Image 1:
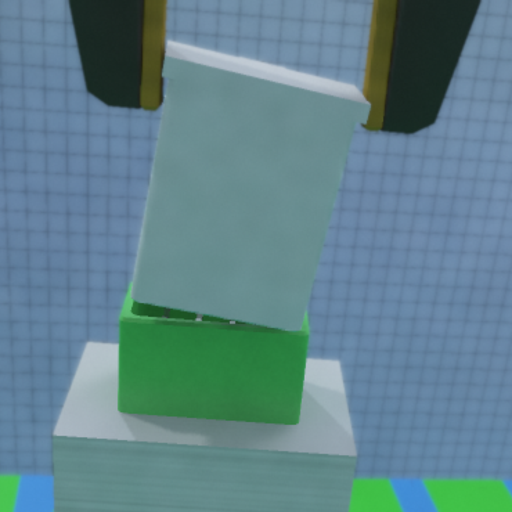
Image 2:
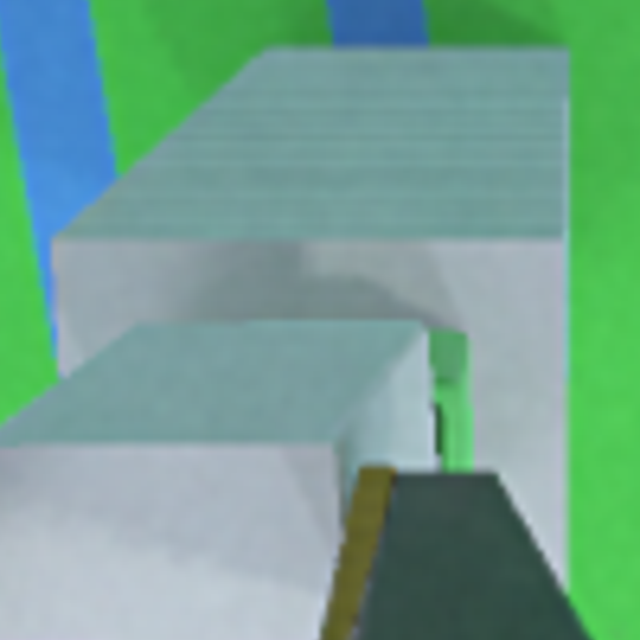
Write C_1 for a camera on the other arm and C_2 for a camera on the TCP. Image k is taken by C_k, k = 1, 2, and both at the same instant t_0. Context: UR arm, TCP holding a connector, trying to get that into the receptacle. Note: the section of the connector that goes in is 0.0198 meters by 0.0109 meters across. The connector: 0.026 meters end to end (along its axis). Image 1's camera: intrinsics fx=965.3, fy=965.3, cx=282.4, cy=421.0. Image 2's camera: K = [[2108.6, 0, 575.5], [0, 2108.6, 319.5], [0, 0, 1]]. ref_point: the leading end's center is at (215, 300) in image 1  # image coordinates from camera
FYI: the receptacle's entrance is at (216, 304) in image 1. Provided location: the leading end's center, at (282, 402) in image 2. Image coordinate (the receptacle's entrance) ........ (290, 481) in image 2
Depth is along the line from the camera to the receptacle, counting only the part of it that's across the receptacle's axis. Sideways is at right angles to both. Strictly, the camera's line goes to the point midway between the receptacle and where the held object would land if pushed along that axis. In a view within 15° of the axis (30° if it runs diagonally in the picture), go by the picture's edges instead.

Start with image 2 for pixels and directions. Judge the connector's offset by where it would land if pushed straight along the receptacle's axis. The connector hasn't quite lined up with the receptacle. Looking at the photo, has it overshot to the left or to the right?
It has overshot to the left.

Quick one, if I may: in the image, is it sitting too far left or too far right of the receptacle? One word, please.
left

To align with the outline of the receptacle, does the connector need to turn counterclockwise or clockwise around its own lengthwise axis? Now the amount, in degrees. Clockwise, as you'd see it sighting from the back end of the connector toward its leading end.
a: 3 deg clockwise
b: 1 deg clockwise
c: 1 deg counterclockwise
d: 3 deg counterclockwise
a

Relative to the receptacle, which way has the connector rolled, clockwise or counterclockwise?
Counterclockwise

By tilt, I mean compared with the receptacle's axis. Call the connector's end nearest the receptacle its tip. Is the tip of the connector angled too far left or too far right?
Too far right

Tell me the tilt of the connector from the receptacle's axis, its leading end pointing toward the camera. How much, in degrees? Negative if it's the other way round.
4

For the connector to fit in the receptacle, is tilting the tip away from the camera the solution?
Yes

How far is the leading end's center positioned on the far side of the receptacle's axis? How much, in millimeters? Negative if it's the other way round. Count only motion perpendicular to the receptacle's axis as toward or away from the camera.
-6

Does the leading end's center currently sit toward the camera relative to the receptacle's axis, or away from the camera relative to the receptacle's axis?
Toward
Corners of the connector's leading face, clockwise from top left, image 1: (134, 268), (292, 299), (301, 334), (129, 301)
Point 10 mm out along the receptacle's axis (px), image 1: (222, 226)
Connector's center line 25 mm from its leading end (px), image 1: (263, 84)
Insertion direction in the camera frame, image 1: [-0.09, 0.88, 0.47]
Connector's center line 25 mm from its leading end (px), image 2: (152, 540)
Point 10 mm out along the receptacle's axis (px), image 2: (269, 534)
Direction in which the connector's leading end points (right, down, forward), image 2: [0.14, -0.26, 0.96]
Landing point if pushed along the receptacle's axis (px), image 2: (288, 389)
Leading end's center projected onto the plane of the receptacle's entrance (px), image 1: (214, 323)

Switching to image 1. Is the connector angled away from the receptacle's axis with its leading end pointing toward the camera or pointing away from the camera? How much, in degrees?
0 deg
